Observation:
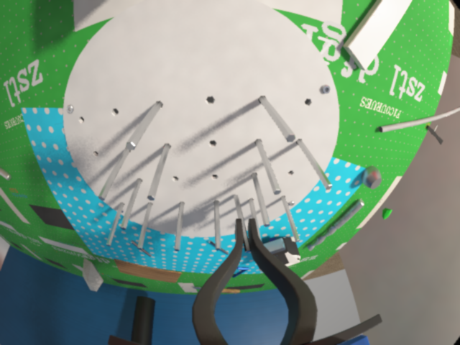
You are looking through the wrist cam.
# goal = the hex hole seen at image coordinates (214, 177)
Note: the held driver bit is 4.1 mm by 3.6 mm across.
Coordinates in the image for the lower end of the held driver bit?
[236, 196]
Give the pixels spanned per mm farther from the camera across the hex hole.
1.0
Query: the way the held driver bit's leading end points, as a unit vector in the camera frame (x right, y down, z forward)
[-0.11, -0.67, 0.73]
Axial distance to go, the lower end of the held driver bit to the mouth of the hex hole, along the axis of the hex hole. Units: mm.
1.5 mm
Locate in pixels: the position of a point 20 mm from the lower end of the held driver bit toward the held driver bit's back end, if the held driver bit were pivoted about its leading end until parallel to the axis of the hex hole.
[238, 216]
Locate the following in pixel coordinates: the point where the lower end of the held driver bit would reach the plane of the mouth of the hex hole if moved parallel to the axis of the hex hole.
[235, 194]
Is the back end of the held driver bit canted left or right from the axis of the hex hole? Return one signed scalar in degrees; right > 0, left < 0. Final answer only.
4
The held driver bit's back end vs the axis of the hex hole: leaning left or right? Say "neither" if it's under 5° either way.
neither
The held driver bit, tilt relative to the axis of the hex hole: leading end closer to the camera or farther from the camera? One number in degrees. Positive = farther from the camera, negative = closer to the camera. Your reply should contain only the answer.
-1
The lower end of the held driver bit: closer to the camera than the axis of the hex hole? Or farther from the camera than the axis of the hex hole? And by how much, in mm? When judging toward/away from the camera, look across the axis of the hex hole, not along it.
21.5 mm farther
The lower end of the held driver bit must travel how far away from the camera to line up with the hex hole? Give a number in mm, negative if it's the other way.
-21.5
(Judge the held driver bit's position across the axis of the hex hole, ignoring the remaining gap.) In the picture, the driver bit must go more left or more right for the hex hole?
More left
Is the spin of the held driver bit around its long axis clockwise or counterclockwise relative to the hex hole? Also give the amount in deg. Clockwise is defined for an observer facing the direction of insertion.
Can't tell exactly from this view: somewhere between 19° clockwise and 37° counterclockwise. I'd look again from closer, or from another side.
